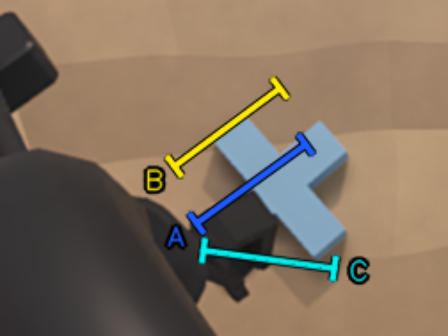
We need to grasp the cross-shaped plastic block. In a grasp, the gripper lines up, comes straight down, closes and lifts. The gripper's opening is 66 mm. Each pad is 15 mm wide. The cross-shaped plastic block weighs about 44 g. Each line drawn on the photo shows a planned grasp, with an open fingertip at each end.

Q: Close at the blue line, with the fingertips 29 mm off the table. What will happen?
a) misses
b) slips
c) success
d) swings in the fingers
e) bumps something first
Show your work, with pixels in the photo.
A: Open fingertips: (196, 223) and (305, 144)
Way in: clear.
Between the pads: nothing. They close 11 mm short of it.
Answer: a
